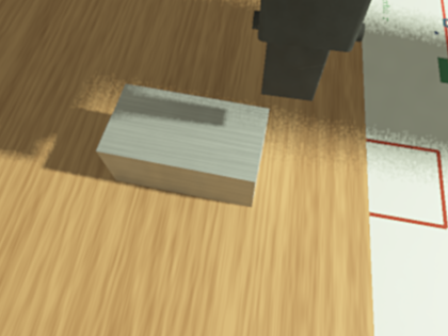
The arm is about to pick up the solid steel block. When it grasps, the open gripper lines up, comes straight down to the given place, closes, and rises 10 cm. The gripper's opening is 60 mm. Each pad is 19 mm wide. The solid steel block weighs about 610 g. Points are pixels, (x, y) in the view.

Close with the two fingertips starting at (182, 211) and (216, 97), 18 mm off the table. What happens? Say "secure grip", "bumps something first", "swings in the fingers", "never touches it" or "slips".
secure grip
